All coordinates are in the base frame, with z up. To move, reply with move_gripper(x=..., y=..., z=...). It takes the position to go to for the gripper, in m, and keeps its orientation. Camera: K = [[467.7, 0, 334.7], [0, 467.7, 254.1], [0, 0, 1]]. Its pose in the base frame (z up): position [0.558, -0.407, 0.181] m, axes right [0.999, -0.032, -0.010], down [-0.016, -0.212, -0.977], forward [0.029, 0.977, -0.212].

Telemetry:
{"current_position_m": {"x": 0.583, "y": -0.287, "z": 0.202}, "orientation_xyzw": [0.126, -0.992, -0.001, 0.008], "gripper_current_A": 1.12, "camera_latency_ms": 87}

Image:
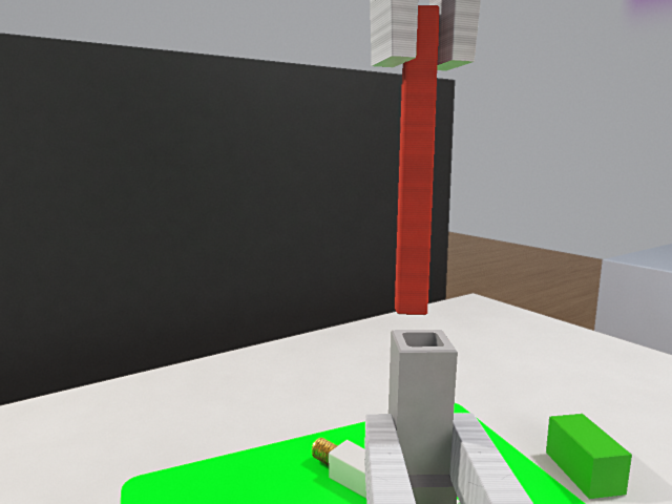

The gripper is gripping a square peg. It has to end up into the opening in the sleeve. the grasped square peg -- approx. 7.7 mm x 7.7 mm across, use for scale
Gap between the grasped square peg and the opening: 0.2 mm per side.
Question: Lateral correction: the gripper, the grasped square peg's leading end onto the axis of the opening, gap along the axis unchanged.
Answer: move_gripper(x=0.582, y=-0.304, z=0.202)

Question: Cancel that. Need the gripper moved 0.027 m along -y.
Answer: move_gripper(x=0.583, y=-0.314, z=0.202)
